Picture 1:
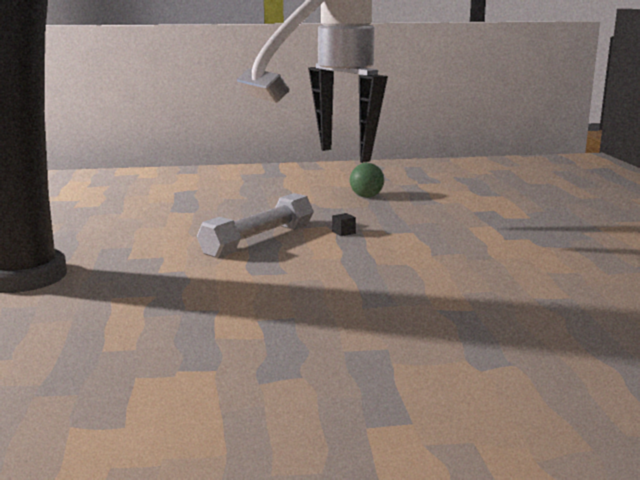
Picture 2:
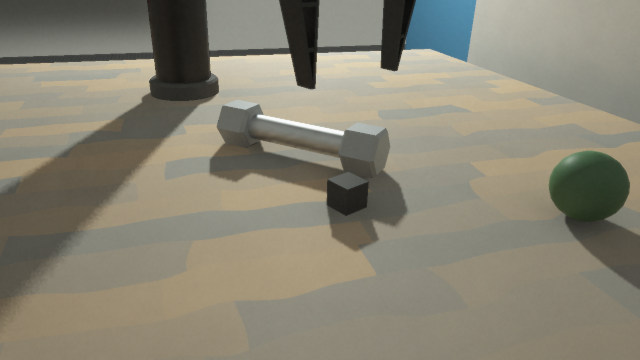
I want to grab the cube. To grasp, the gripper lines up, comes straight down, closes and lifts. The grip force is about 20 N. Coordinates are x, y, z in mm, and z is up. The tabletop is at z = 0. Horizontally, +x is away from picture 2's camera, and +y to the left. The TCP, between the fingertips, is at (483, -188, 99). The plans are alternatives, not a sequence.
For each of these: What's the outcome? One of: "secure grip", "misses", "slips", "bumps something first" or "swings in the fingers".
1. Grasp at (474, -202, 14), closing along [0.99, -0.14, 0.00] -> slips
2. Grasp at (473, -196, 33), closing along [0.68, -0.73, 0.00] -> misses
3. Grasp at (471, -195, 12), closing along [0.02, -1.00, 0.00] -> slips
